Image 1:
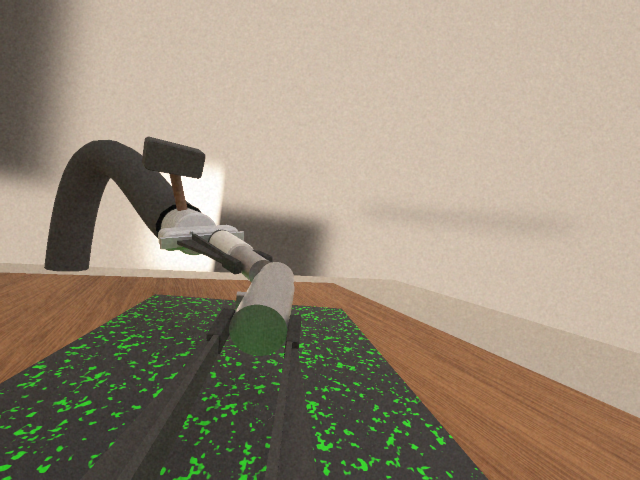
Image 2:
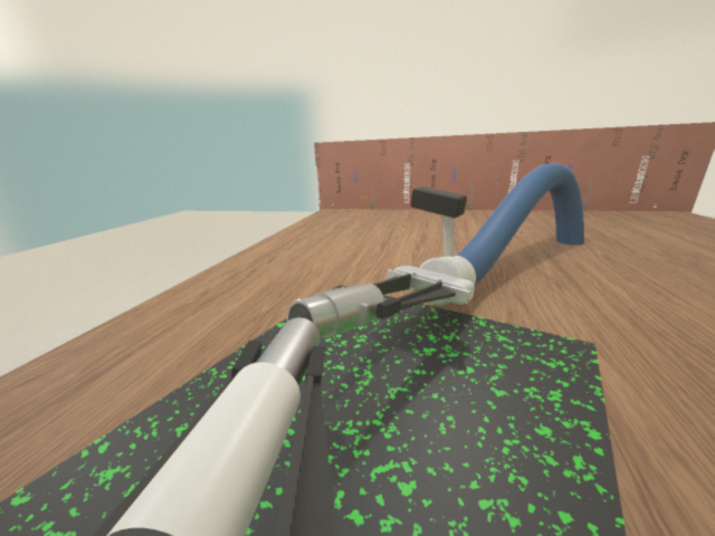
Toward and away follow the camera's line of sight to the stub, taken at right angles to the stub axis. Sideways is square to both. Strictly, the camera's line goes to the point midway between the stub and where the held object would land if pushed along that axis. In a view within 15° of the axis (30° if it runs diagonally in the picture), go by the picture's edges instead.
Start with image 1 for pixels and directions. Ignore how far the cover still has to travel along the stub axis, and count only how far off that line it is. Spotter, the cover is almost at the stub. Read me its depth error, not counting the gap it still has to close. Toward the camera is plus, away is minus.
-4.1 mm
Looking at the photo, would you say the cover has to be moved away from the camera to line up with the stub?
No
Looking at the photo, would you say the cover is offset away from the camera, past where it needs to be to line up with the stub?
Yes
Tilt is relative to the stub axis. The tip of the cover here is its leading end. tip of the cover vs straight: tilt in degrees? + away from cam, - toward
+26°
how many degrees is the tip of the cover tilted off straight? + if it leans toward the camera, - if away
-26°
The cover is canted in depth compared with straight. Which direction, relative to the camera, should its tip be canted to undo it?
Toward the camera
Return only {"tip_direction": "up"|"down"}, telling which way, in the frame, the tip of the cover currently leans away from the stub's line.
{"tip_direction": "up"}
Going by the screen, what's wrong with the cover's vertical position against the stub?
It's high
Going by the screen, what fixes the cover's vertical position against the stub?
Bring it lower
